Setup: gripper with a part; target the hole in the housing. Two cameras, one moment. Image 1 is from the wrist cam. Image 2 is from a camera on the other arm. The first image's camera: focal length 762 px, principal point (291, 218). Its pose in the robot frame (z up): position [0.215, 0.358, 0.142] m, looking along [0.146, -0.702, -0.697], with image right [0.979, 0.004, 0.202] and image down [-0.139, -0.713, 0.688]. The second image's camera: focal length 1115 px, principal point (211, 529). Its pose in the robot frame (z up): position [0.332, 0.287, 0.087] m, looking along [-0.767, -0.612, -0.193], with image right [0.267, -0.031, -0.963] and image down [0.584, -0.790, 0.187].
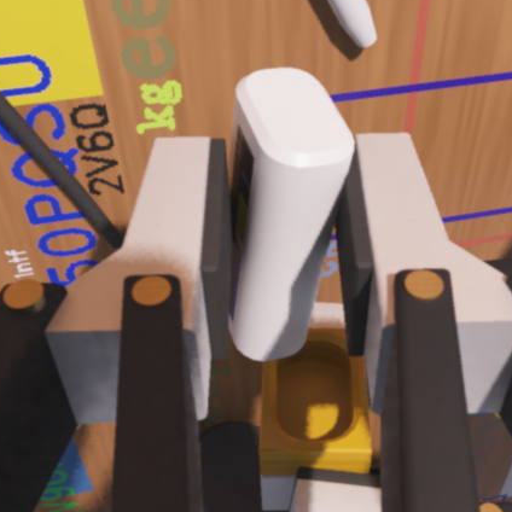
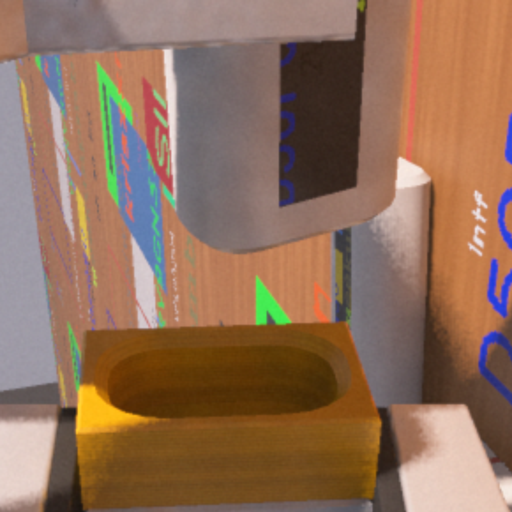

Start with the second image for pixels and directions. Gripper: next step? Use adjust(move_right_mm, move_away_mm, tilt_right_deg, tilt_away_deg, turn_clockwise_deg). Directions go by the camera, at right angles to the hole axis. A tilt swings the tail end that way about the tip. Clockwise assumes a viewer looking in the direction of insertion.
adjust(-6.1, -11.2, 2, 8, 20)

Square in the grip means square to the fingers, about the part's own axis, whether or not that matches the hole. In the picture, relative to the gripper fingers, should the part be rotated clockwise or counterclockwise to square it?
It should be rotated clockwise.

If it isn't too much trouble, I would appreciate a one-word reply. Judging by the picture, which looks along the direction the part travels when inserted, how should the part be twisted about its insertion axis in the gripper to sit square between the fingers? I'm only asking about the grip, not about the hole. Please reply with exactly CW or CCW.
CW
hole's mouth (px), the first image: (314, 383)
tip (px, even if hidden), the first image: (259, 314)
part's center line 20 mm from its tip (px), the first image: (271, 245)
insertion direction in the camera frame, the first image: [0.00, 0.73, 0.68]
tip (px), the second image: (285, 211)
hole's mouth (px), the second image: (222, 370)
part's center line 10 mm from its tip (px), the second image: (286, 117)
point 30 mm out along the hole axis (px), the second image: (222, 58)
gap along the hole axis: 12.2 mm
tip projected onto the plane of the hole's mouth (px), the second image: (281, 320)
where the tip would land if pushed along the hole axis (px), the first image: (261, 353)
